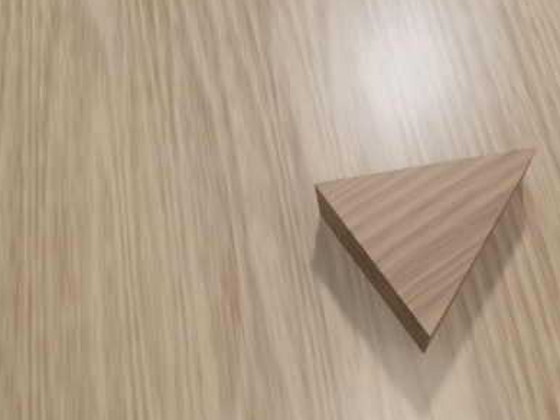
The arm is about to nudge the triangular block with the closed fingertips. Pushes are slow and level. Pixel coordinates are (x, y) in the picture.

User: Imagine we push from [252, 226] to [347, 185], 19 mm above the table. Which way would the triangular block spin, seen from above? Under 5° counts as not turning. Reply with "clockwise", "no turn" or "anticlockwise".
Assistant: clockwise
